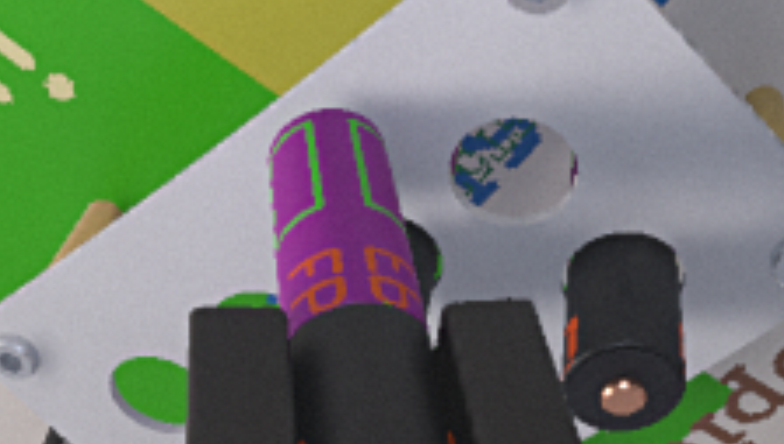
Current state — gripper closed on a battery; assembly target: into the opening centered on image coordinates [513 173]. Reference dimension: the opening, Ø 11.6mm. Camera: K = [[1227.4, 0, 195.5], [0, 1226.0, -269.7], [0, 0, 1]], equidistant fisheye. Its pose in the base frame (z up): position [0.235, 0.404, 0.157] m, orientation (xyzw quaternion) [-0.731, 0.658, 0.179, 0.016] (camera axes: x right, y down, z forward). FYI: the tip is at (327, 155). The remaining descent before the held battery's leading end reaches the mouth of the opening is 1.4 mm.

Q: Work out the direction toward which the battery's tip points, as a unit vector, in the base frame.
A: [-0.01, 0.27, -0.96]

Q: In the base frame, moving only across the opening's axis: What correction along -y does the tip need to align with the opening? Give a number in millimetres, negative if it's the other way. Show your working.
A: Move right ≈ 16.5 mm, along [-0.04, -1.00, 0.00]
Move farther from the camera ≈ -1.3 mm, along [-1.00, 0.04, 0.00]
y: 16.5 × -1.0 + -1.3 × 0.04 = -16.6 mm
Final answer: 16.6

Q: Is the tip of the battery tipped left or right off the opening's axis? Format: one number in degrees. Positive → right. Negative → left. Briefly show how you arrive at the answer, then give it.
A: Tip at (327, 155)
30 mm back along its center line: (362, 386)
If it were straight, that would be at (241, 375)
The difference has a component of 119.2 px right
At about 14.57 px/mm, that's 119.2 / 14.57 = 8.2 mm
Its back end leans asin(8.2 / 30) = 16° that way, so its tip points left
Final answer: -16

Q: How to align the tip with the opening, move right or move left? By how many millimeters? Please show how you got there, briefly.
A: Tip at (327, 155), opening at (513, 173)
Gap along the axis ≈ 1.4 mm
Pushed straight in, it lands at (330, 147)
Its miss has a component of 184.5 px left
Scale that way ≈ 11.16 px/mm
Offset = 184.5 / 11.16 = 16.5 mm
Final answer: 16.5 mm right

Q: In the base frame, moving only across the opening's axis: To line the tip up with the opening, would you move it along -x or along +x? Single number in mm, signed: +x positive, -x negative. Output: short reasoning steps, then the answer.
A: Move right ≈ 16.5 mm, along [-0.04, -1.00, 0.00]
Move farther from the camera ≈ -1.3 mm, along [-1.00, 0.04, 0.00]
x: 16.5 × -0.04 + -1.3 × -1.0 = 0.6 mm
Final answer: 0.6
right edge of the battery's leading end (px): (382, 159)
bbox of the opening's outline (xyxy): [448, 118, 578, 226]
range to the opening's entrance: 11.2 cm
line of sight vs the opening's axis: 33°
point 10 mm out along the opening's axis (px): (505, 238)
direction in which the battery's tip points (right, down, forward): [0.01, -0.23, 0.97]
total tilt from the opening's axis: 16°
